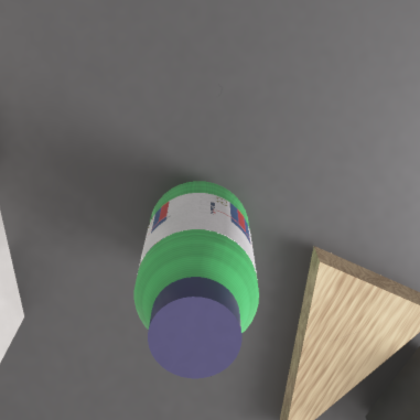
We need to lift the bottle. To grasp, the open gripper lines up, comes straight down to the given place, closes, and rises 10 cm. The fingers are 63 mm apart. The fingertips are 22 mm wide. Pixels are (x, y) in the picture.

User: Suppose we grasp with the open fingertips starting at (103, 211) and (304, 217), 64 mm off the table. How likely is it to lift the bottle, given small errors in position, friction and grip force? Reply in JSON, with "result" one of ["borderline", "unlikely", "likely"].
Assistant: {"result": "unlikely"}
